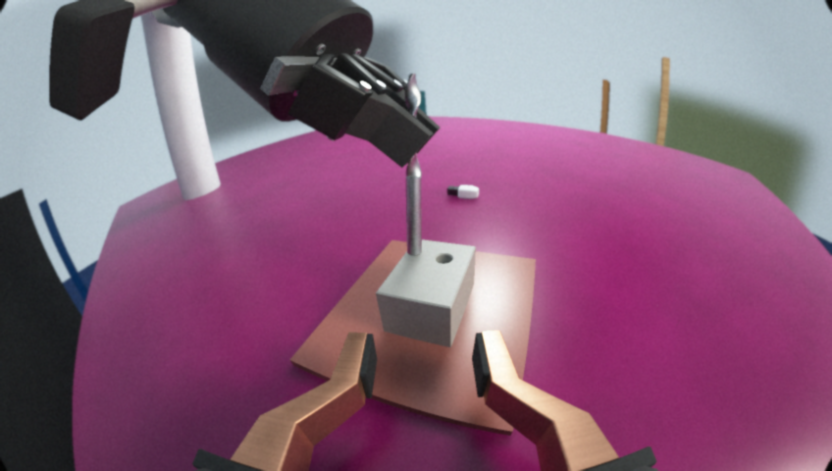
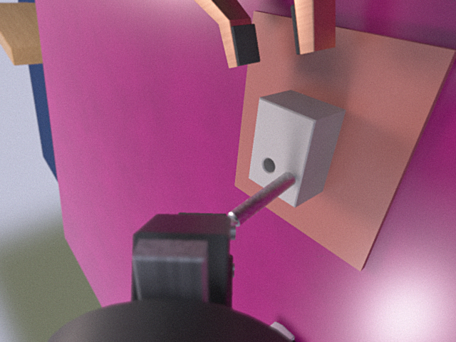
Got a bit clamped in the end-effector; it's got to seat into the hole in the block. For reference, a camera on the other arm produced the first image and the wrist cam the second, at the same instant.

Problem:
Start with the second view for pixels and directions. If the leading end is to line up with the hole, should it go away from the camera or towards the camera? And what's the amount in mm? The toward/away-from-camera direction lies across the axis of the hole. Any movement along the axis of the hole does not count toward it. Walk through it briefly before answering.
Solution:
The second view: leading end at (290, 177), hole at (268, 165)
The first view: leading end at (414, 253), hole at (443, 258)
Let g be the gap along the axis, d the offset away from the second view's camera, and s the offset downward in the second view
s ≈ 10.0 mm
In the second view it looks -7.4 mm out along the axis: 0.72 g + 0.69 d - 0.03 s = -7.4
In the first view it looks -14.4 mm across the axis (right is positive): 0.89 d - 0.46 s = -14.4
Solving: g = 0.7 mm, d = -11.0 mm
=> 11.0 mm away

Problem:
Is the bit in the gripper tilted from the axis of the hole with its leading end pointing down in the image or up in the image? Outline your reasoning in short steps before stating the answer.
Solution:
Leading end at (290, 177)
30 mm back along its center line: (246, 210)
If it were straight, that would be at (246, 199)
The difference has a component of 10.1 px down in the image
At about 2.32 px/mm, that's 10.1 / 2.32 = 4.4 mm
Its tail end leans asin(4.4 / 30) = 8° that way, so its leading end points up in the image
=> Up

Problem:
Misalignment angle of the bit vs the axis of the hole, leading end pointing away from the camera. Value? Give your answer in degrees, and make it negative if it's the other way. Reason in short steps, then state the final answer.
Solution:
If it were straight, the bit would be seen about 44° from end-on
It's seen about 52° from end-on
Its tail end leans 52 - 44 = 8° away from the camera, so its leading end points towards the camera
=> -8

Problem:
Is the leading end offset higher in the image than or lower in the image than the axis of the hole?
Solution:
Lower
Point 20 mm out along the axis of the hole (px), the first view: (442, 221)
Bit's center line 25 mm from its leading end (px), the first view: (413, 203)
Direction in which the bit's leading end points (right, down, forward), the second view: [0.74, -0.47, 0.49]
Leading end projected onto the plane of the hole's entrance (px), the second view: (291, 177)
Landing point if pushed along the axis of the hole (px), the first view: (414, 254)

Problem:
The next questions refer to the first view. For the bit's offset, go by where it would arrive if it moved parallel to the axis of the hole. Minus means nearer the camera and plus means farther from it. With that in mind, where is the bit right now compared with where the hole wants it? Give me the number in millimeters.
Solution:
+4.6 mm

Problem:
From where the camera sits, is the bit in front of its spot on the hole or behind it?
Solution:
behind
